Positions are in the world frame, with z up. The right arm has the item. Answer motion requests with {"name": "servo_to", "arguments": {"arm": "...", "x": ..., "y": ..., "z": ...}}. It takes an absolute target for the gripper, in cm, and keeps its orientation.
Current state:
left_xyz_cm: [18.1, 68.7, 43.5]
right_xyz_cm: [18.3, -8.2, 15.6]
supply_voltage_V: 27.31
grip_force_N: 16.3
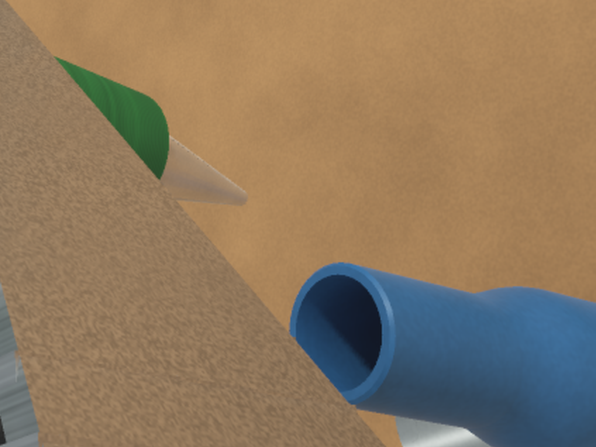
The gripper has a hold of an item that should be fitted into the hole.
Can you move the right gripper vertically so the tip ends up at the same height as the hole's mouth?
{"name": "servo_to", "arguments": {"arm": "right", "x": 18.3, "y": -8.2, "z": 15.1}}
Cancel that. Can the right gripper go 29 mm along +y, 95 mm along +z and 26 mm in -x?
{"name": "servo_to", "arguments": {"arm": "right", "x": 15.7, "y": -5.3, "z": 25.1}}
